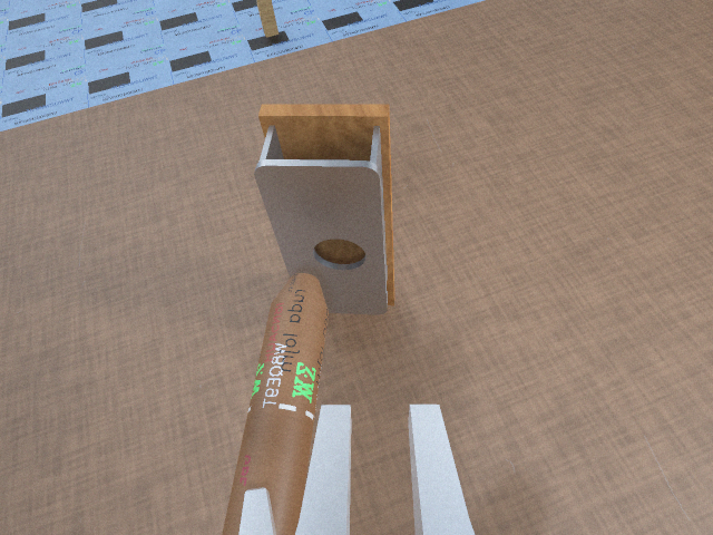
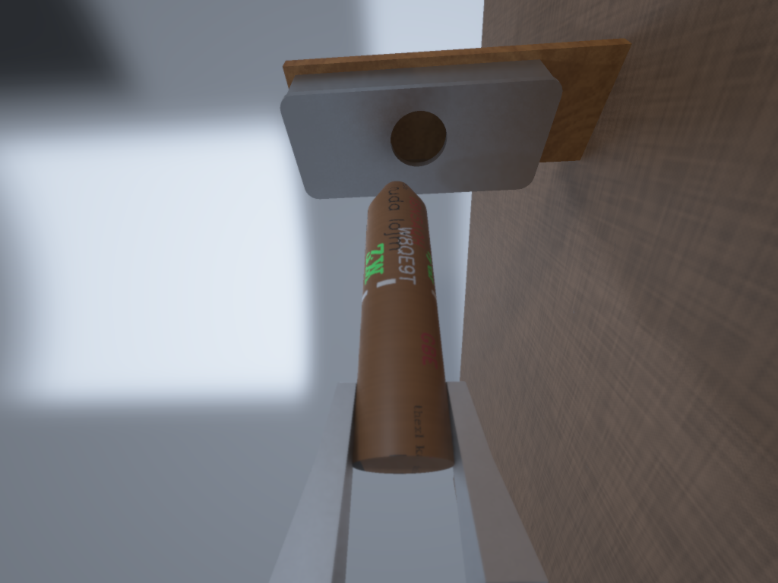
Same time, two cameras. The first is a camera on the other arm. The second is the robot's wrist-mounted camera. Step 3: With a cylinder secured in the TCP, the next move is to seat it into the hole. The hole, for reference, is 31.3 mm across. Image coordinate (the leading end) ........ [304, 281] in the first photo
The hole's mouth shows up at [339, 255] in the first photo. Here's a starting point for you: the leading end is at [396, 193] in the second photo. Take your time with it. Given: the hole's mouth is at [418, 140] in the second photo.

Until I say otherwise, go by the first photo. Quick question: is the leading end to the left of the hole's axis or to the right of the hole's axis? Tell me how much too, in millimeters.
17 mm left
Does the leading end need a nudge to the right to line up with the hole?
Yes
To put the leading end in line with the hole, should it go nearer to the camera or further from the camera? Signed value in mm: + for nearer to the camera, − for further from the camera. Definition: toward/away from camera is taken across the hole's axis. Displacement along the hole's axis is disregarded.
-10
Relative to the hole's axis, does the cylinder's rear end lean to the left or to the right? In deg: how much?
0 degrees
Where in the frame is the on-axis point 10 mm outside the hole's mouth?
[337, 269]
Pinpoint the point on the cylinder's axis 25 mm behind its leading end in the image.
[297, 322]
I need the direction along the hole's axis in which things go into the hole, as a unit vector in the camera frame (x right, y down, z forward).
[0.08, -0.83, 0.55]
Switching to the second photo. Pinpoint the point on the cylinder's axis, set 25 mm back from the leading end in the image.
[397, 224]
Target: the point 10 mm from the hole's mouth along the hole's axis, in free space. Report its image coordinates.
[419, 150]
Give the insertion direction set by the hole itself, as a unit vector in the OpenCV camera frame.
[-0.01, -0.80, 0.60]
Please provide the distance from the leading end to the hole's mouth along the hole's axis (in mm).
27
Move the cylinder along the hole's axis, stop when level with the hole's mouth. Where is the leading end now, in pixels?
[396, 165]
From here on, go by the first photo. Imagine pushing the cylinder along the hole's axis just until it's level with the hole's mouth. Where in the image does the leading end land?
[312, 240]
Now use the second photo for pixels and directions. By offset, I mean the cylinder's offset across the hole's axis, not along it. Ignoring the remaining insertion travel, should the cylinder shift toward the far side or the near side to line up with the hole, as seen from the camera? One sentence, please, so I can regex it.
It should shift toward the near side.
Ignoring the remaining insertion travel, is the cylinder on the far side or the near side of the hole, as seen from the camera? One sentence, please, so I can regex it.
It is on the far side.
